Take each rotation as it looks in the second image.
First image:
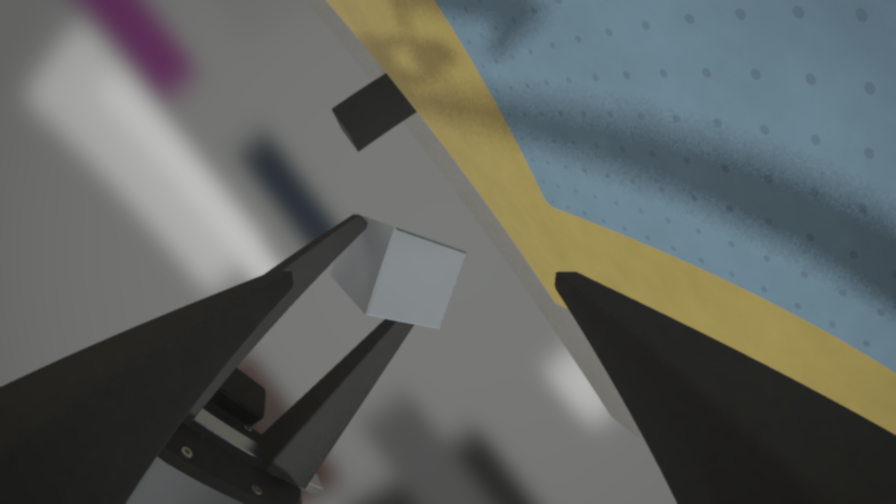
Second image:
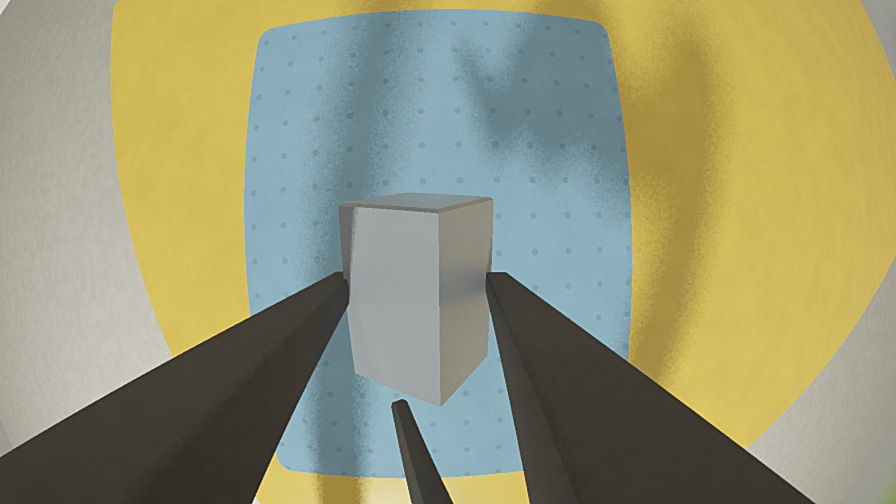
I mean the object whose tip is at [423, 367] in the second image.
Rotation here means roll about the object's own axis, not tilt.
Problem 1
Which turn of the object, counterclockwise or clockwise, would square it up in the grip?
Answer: Counterclockwise
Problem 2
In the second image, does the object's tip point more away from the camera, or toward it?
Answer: Away
